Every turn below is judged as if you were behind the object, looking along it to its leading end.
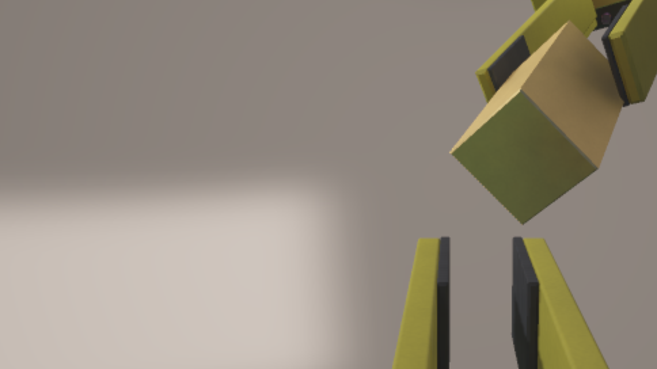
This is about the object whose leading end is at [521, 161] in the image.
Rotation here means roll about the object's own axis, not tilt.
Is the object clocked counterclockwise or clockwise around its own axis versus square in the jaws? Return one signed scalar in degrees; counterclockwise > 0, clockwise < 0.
-26
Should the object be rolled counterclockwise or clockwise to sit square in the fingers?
Counterclockwise
